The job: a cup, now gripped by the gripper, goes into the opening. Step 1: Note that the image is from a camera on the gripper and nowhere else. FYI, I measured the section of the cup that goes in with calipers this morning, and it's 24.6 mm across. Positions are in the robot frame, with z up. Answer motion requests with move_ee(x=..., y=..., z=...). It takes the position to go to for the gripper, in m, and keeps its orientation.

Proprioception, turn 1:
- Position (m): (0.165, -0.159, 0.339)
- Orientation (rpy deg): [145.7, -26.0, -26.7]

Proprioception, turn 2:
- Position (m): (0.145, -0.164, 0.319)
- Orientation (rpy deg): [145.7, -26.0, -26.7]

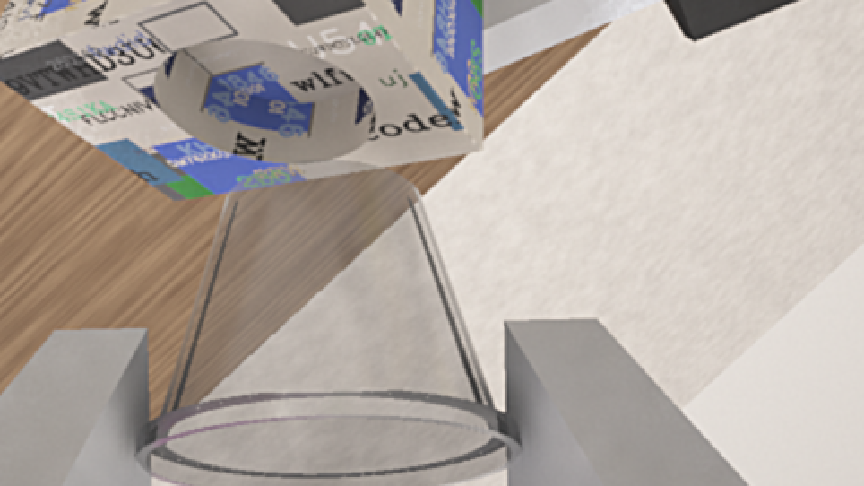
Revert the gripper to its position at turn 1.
move_ee(x=0.165, y=-0.159, z=0.339)
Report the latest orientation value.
[145.7, -26.0, -26.7]
